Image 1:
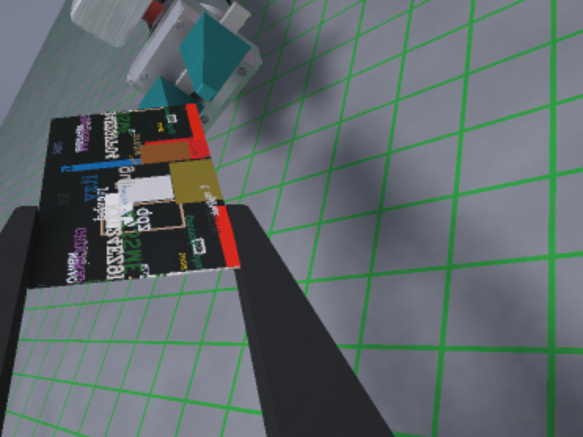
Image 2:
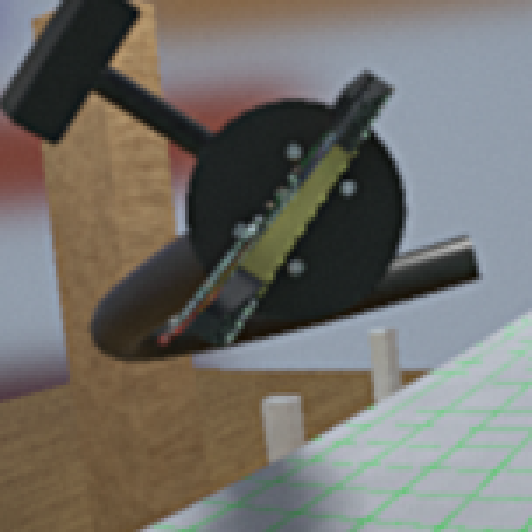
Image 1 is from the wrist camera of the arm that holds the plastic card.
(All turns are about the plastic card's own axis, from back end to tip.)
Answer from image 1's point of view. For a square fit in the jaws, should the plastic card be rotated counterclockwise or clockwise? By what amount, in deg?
5° clockwise
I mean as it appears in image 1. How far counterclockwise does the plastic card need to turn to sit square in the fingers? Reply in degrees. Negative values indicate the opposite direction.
-5
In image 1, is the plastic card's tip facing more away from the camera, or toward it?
away
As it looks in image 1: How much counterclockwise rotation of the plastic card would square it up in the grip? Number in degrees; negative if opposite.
-5
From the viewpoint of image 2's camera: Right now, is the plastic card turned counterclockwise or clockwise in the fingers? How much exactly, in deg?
5° clockwise
